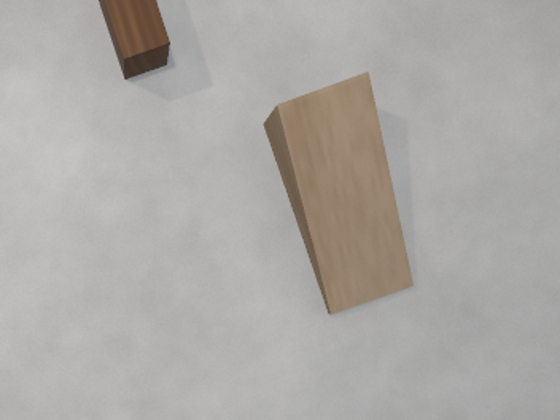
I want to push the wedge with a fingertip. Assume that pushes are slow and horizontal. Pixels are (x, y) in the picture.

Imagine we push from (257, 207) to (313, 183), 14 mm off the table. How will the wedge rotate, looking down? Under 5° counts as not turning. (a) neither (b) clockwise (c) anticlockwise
a

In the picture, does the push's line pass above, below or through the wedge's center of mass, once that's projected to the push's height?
Through it

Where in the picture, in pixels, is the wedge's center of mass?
(335, 175)

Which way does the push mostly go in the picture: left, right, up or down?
right
